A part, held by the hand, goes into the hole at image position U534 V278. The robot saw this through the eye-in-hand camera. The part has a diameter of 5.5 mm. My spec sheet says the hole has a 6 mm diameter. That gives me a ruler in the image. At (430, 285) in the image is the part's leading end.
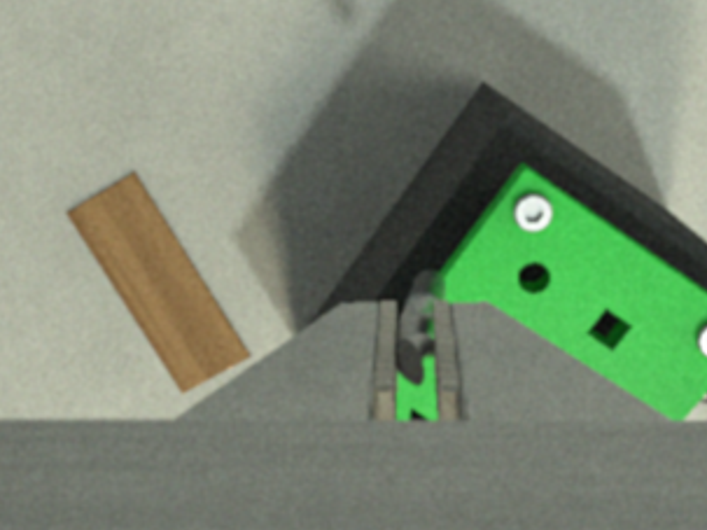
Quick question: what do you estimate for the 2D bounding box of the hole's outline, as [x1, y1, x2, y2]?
[517, 262, 550, 293]
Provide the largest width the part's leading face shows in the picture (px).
26 px
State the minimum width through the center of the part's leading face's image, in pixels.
25 px
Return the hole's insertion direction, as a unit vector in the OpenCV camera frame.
[0.10, -0.20, 0.97]
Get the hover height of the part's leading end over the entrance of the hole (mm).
10.8 mm
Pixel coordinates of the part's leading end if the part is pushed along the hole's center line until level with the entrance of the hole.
(429, 268)
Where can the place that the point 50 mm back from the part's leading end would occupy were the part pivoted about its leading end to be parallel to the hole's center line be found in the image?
(433, 403)
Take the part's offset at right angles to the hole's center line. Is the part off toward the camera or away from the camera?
toward the camera
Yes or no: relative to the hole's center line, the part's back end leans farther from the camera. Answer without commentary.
No
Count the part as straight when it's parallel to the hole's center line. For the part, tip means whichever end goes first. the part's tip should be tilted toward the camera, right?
yes
